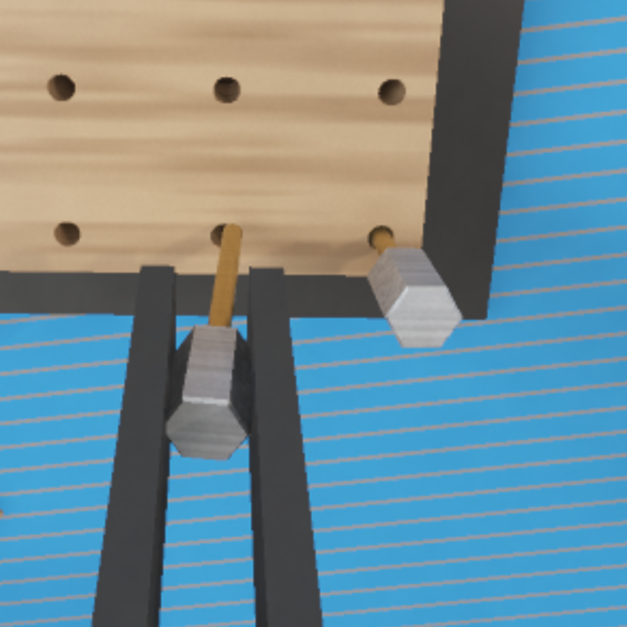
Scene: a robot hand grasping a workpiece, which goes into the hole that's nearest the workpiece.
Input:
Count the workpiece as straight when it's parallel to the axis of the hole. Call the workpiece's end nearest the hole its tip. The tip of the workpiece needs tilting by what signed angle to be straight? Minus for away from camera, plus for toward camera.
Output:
-8.6°
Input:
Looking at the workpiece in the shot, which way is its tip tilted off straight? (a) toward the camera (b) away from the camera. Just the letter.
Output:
a
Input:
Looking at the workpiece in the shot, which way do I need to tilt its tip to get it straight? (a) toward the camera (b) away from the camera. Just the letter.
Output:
b
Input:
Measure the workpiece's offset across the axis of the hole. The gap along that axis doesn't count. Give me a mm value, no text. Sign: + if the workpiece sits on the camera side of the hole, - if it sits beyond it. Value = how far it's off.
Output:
2.5
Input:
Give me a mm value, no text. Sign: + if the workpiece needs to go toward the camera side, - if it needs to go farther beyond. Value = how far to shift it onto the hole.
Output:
-2.5
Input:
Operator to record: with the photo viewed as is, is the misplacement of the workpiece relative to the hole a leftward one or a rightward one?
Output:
Rightward
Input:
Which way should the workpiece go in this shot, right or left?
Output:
It should go left.
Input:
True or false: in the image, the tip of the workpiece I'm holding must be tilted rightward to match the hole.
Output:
False
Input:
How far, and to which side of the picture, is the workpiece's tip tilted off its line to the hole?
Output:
5.7° to the right
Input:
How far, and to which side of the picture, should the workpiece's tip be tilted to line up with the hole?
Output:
5.7° to the left
